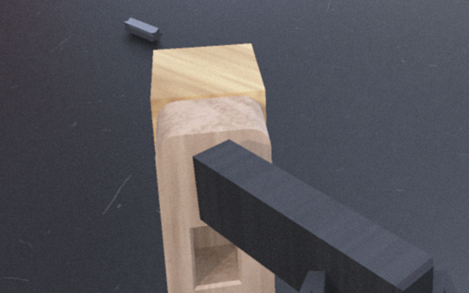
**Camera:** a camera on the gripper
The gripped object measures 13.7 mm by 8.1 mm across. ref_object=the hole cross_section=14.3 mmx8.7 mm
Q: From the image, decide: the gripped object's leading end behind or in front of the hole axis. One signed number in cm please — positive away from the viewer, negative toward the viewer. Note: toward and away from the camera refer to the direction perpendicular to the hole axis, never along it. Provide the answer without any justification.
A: -2.2
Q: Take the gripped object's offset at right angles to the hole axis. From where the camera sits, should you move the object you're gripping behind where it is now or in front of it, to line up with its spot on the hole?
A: Behind
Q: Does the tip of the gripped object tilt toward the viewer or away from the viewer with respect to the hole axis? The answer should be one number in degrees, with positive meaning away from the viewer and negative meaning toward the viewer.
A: -1
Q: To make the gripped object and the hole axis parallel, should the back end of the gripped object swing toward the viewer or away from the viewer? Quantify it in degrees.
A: 1° toward
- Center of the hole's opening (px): (216, 256)
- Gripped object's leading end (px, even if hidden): (212, 177)
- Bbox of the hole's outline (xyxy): [192, 224, 239, 287]
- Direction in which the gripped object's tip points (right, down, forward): [-0.71, -0.26, 0.65]
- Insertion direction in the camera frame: [-0.23, -0.35, 0.91]
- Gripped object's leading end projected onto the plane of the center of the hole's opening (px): (210, 162)
